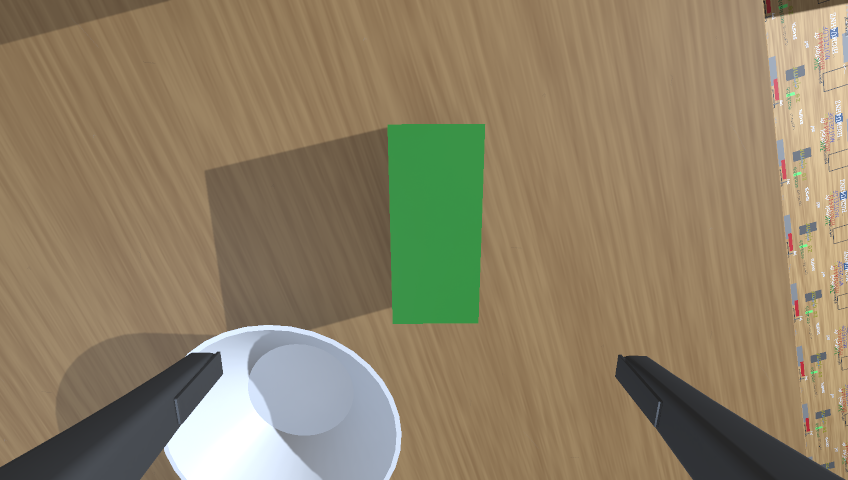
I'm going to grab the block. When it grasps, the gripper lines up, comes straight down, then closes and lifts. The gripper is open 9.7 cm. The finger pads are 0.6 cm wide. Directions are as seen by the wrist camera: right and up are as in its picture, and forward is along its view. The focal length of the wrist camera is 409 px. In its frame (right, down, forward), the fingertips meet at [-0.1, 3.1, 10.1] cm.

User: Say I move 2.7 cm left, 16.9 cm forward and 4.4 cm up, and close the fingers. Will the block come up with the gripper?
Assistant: No

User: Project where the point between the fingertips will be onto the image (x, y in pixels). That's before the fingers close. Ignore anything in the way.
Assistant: [381, 219]
